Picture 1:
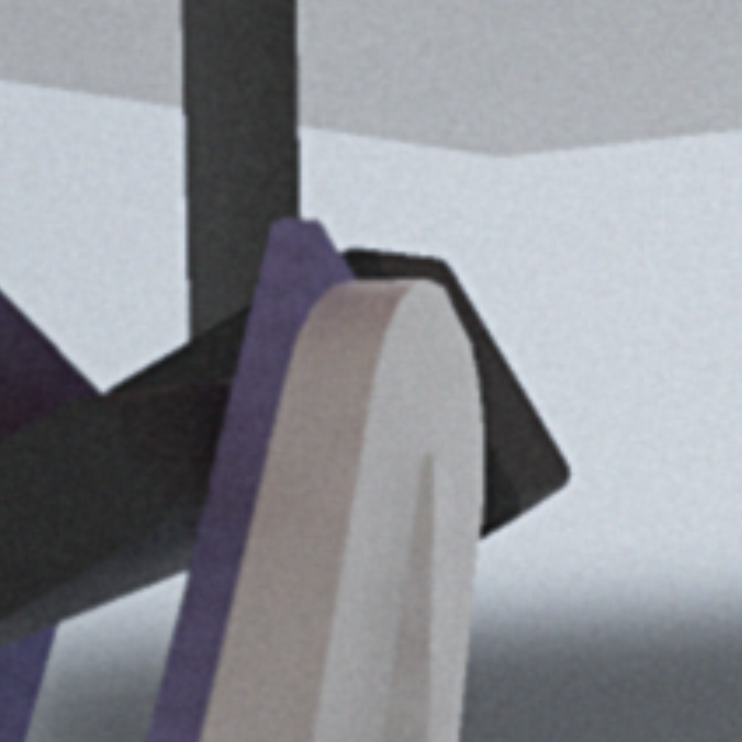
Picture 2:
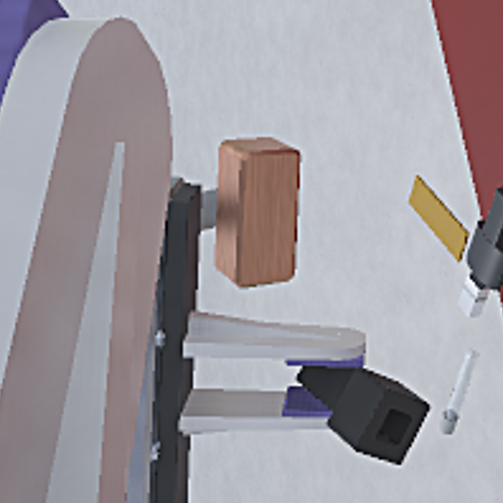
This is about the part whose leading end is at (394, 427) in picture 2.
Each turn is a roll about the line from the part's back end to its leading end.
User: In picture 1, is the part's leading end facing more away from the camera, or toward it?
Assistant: Away
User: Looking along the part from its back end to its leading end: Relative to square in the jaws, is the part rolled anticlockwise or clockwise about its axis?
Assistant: Anticlockwise
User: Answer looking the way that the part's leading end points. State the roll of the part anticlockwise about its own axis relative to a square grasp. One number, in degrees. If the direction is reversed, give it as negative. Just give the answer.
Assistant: 30
